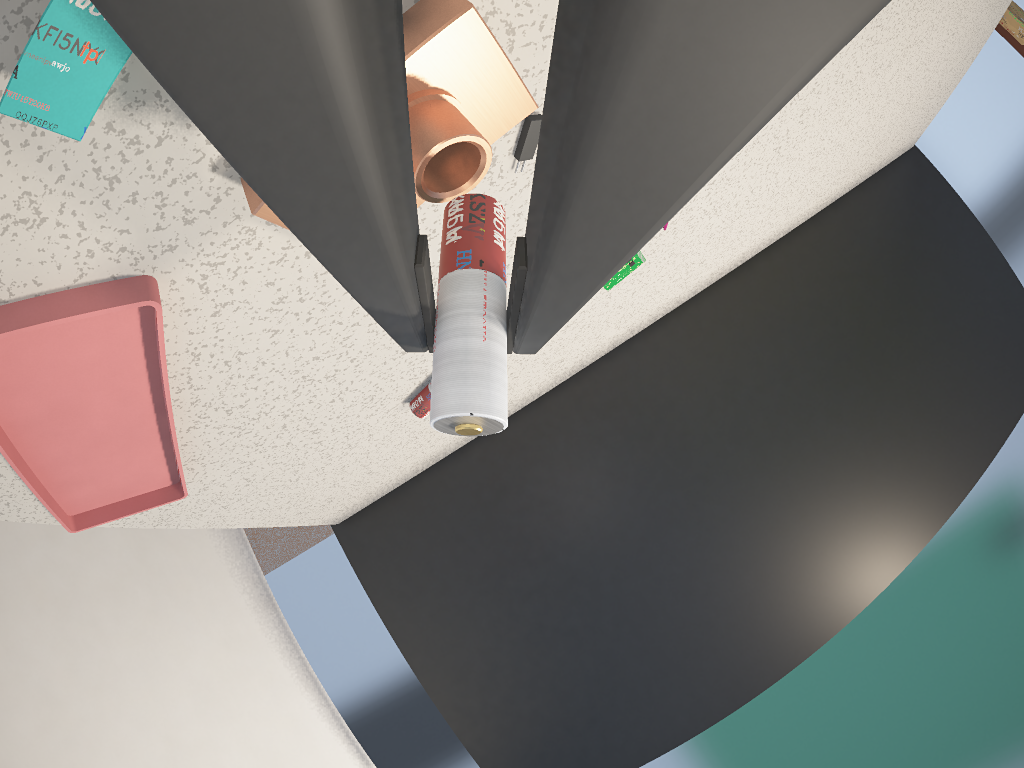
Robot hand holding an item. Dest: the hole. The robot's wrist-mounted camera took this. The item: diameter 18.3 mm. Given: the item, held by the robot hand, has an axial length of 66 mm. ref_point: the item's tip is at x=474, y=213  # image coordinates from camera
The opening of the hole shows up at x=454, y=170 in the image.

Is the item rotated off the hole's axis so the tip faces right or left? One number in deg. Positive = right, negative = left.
28
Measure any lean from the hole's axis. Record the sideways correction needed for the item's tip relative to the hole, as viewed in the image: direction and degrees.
Left, 28°
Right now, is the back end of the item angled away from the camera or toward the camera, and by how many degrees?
Toward the camera, 14 degrees
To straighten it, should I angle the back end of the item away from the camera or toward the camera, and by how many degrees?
Away from the camera, 14 degrees
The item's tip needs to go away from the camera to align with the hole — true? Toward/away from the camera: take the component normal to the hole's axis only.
No
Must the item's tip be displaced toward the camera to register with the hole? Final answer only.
Yes
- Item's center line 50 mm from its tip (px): x=469, y=368
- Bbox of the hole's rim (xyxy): [425, 144, 482, 195]
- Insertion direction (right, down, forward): [-0.52, -0.81, 0.28]
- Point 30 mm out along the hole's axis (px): x=506, y=237
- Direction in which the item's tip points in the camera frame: [-0.01, -0.93, 0.37]
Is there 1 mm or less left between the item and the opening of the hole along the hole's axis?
No
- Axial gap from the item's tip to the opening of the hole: 12.3 mm
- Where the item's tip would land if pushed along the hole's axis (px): x=455, y=188
